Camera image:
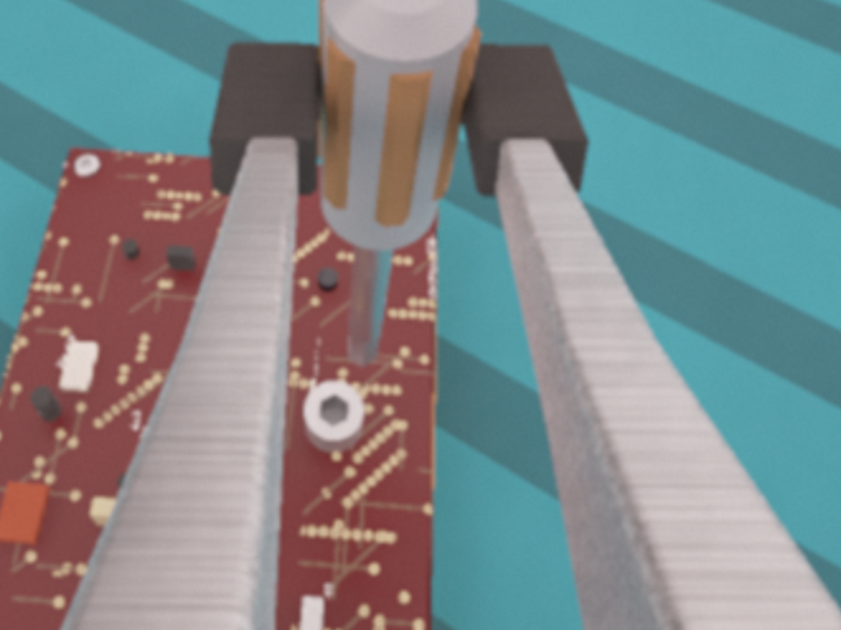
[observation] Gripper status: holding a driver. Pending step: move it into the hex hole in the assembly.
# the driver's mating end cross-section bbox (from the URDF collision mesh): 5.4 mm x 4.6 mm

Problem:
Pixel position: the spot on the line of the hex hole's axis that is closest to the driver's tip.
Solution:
(334, 369)
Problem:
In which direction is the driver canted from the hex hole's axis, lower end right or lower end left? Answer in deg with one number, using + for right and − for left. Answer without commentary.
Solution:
-1
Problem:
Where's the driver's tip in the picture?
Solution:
(362, 352)
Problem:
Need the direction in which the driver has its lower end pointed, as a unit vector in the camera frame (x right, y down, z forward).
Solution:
[-0.02, 0.60, 0.80]
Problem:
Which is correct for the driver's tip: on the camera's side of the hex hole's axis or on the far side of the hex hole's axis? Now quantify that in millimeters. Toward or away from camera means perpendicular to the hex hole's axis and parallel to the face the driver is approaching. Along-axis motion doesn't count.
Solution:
3.3 mm to the far side
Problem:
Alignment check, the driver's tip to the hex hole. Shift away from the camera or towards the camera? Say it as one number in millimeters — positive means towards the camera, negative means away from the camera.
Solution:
3.3
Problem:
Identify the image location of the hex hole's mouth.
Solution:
(334, 410)
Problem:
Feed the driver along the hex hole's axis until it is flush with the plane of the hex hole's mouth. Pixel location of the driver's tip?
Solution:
(358, 393)
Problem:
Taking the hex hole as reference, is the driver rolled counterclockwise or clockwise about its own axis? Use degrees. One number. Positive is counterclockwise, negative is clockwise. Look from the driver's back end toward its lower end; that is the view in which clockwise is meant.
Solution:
4
